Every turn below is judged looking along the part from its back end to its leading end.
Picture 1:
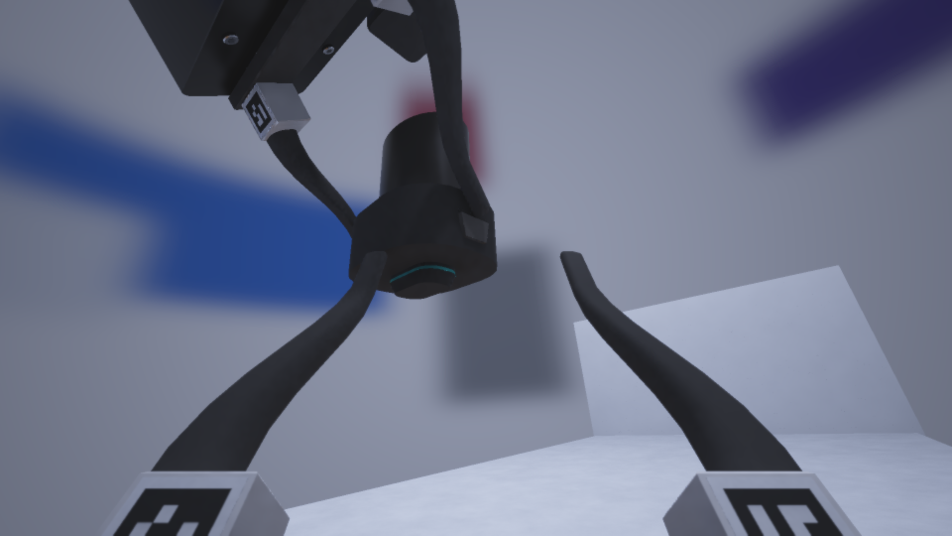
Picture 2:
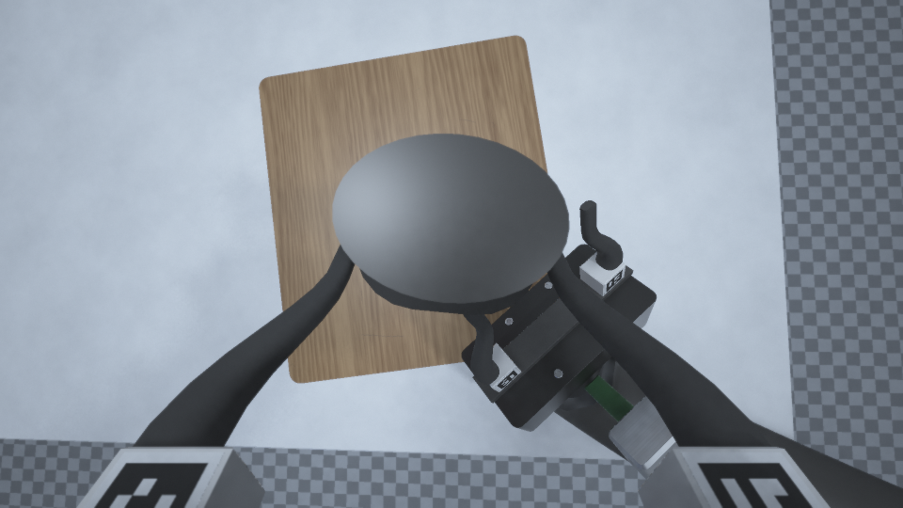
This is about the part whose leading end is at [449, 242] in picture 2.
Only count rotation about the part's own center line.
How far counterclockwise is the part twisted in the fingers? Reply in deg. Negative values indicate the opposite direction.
-5
